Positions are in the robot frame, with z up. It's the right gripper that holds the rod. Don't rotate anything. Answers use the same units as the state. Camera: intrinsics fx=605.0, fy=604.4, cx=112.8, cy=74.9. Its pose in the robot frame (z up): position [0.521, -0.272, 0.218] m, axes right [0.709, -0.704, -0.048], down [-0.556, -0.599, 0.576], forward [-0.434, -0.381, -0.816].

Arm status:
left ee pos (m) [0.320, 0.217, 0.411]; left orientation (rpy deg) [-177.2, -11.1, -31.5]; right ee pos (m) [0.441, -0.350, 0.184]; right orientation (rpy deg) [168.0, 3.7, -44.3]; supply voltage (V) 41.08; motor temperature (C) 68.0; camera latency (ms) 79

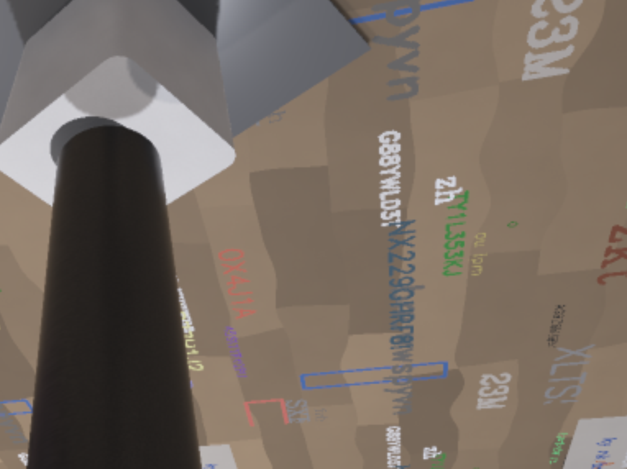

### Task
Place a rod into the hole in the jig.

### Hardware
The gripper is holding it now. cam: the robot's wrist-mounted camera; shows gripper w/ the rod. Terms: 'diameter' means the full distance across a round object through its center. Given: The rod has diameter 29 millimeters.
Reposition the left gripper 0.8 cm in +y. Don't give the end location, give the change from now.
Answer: [0.000, 0.008, 0.000]
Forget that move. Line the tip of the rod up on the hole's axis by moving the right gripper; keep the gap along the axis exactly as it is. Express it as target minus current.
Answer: [-0.015, -0.007, 0.000]
